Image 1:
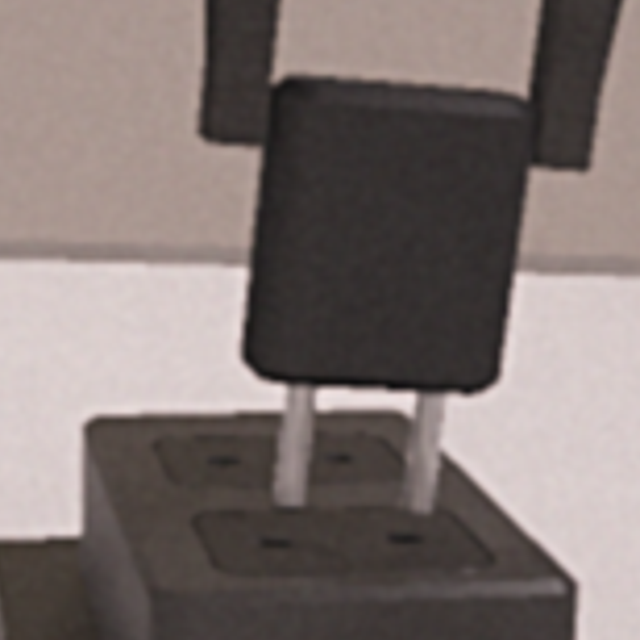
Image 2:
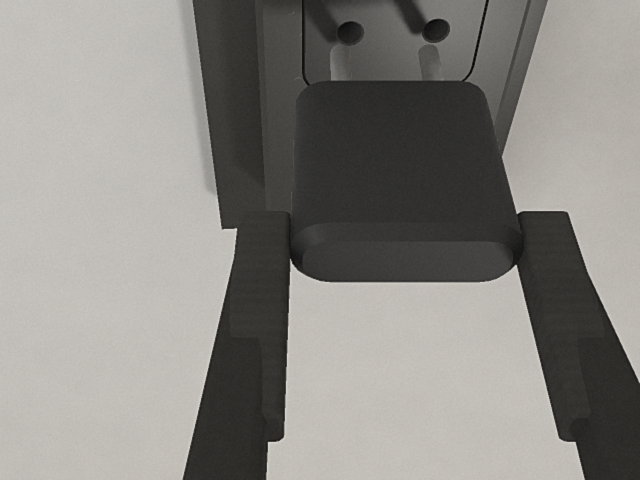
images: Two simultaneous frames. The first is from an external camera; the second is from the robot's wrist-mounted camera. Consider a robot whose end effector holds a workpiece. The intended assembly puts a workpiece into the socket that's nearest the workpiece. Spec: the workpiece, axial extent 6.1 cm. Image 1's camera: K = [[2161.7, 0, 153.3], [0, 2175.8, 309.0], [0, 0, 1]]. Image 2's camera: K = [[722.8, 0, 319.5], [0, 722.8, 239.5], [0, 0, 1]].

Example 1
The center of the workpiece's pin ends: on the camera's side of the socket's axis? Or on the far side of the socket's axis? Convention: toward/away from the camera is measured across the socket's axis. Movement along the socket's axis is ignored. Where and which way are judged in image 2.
far side

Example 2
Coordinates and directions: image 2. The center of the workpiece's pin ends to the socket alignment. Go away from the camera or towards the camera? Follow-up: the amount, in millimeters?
towards, 1 mm

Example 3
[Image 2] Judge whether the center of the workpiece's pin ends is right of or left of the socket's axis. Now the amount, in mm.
left, 3 mm

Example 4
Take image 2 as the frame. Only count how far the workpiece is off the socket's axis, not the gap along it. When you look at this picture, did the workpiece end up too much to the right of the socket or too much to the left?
left

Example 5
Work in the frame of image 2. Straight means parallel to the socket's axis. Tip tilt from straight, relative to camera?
4.2° away from the camera.

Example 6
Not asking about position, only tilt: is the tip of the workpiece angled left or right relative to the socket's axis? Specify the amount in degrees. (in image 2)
right, 3.7 deg

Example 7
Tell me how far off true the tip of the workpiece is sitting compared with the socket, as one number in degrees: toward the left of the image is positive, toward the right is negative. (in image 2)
-3.7°
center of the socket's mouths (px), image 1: [339, 539]
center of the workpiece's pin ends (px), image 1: [352, 508]
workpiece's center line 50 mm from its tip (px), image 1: [395, 163]
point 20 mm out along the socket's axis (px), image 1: [342, 402]
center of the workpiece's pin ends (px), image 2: [384, 51]
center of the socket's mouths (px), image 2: [393, 32]
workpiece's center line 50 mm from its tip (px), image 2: [402, 215]
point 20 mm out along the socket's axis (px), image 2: [407, 90]
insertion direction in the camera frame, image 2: [-0.08, -0.77, 0.64]
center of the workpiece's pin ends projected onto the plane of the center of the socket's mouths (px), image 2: [381, 41]
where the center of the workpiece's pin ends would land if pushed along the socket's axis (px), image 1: [351, 534]

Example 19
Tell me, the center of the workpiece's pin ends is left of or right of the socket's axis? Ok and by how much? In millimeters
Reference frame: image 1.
right, 2 mm
